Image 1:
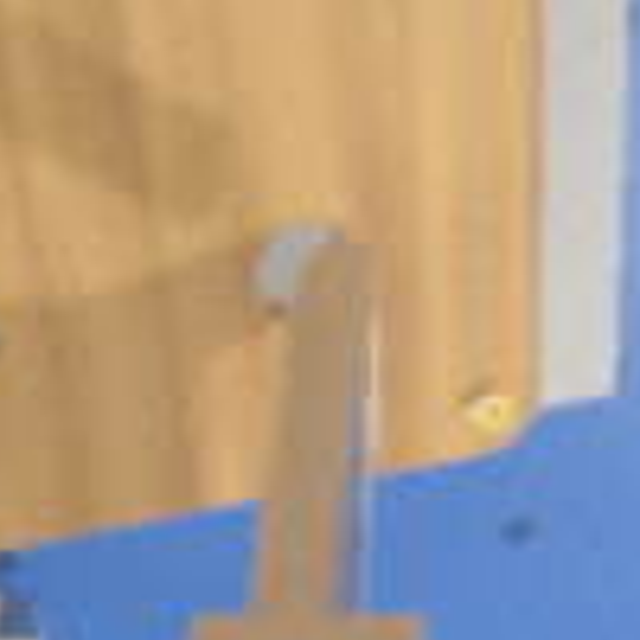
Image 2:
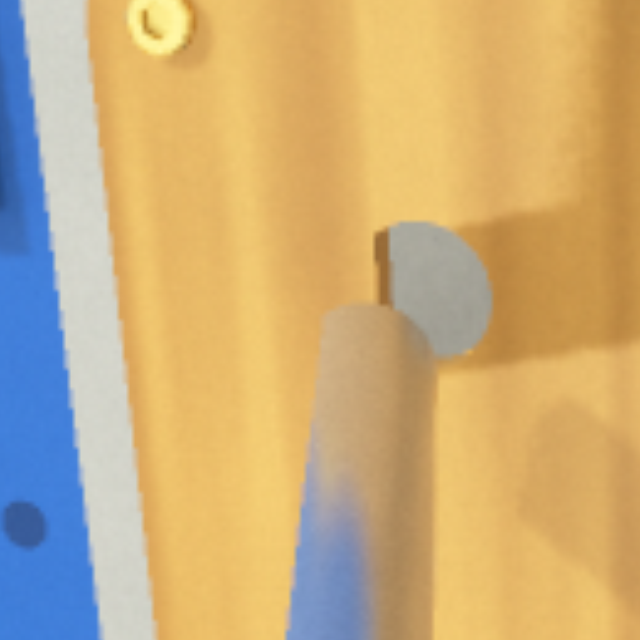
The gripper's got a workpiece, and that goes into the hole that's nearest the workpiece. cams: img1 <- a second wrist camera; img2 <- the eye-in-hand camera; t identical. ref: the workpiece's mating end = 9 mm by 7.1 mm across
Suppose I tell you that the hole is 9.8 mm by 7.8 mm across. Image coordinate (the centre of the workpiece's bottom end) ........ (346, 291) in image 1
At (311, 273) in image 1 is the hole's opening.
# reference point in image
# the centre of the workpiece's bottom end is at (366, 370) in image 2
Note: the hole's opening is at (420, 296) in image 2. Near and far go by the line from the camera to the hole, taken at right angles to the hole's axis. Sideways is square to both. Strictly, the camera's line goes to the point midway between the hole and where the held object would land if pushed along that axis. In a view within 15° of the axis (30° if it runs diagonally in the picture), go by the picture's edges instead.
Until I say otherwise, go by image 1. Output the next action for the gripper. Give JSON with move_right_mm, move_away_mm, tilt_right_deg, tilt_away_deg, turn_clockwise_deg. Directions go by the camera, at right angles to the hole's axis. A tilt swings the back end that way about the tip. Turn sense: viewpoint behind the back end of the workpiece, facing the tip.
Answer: {"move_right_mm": -2.0, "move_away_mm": 2.1, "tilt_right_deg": 12, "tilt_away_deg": 12, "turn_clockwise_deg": -4}
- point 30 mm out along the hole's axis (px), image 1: (402, 458)
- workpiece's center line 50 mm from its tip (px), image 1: (321, 609)
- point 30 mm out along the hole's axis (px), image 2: (265, 429)
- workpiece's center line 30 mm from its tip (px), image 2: (349, 594)
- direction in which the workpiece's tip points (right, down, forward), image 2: [-0.02, -0.58, 0.82]
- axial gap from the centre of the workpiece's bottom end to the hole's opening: 8.6 mm
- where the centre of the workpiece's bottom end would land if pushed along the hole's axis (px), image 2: (405, 335)
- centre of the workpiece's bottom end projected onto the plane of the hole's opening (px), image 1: (321, 244)
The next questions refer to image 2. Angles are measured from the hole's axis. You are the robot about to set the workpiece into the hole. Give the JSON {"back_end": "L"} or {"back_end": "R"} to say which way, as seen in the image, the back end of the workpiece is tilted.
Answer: {"back_end": "R"}
